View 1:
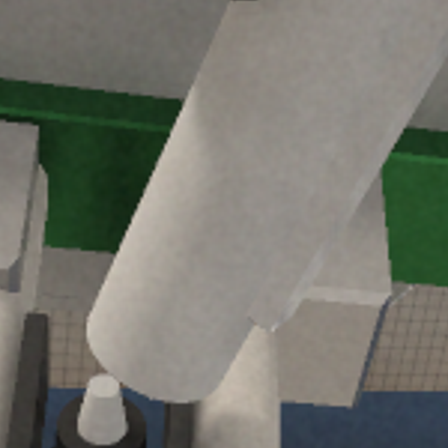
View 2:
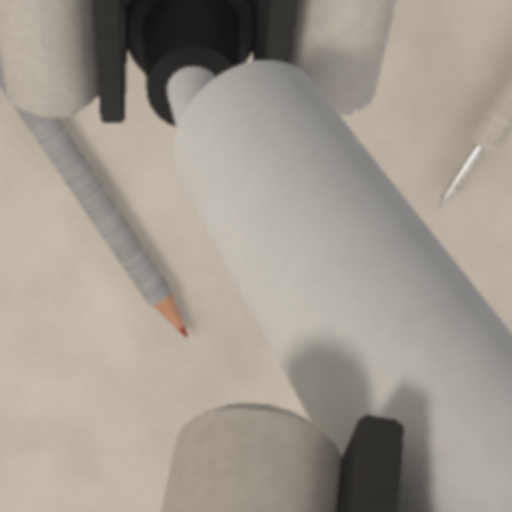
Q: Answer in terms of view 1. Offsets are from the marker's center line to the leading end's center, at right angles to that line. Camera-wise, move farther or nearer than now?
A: Nearer
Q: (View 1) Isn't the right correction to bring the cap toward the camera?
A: Yes
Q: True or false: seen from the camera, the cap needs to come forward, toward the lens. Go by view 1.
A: True
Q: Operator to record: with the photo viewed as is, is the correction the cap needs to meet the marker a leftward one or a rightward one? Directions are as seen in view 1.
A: Leftward
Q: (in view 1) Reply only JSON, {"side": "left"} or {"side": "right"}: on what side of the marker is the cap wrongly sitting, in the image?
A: {"side": "right"}
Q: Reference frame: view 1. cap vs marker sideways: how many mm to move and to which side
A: 4.3 mm, left
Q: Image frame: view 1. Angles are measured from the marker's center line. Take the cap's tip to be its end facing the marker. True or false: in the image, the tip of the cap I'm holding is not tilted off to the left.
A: False
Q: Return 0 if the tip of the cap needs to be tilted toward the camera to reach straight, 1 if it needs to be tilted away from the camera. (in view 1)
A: 1
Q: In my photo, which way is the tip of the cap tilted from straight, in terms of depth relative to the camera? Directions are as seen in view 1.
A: Toward the camera
